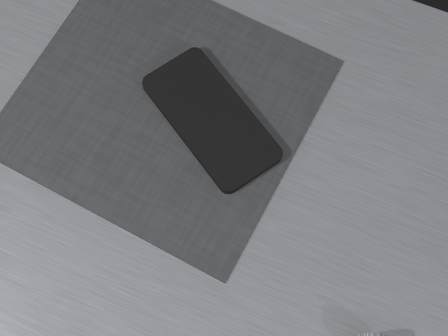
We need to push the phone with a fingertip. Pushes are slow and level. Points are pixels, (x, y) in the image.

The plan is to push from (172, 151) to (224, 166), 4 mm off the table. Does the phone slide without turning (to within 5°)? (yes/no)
no
